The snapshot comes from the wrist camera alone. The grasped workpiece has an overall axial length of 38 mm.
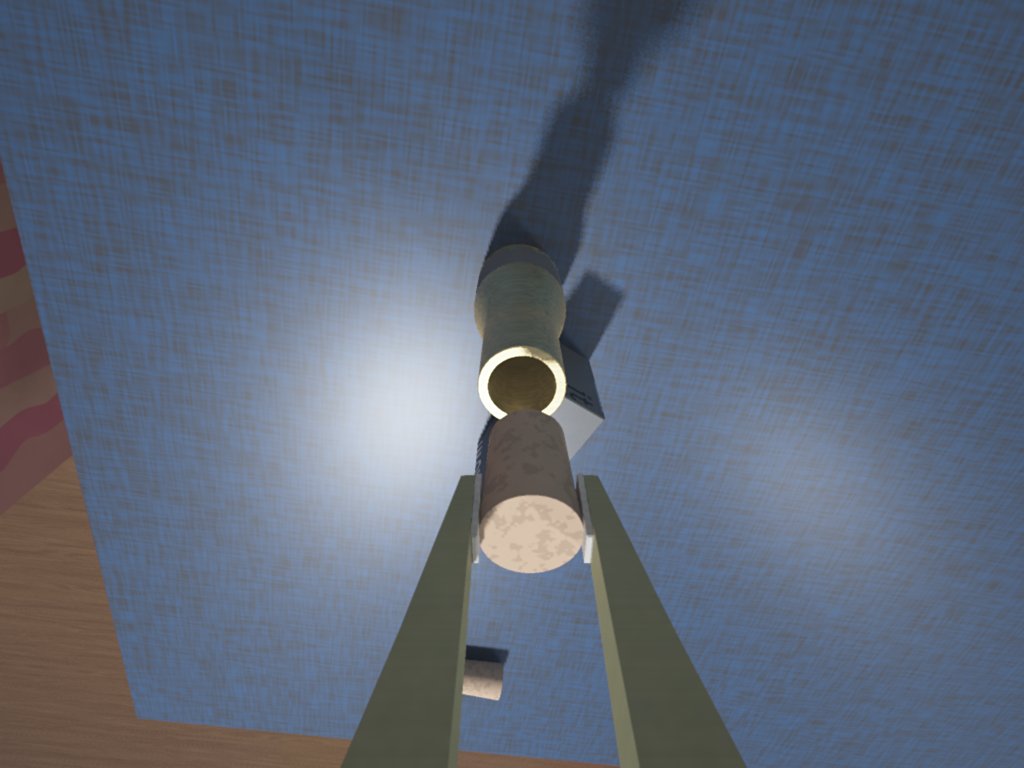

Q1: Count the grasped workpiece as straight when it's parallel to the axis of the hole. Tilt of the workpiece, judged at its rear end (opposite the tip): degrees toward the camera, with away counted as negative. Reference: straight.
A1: -2°
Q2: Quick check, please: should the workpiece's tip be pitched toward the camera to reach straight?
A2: No
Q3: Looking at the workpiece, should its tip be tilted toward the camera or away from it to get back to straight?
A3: away
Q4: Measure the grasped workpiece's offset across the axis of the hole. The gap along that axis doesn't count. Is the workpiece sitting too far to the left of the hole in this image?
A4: No
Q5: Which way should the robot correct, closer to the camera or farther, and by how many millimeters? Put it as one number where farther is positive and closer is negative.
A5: -0.9 mm
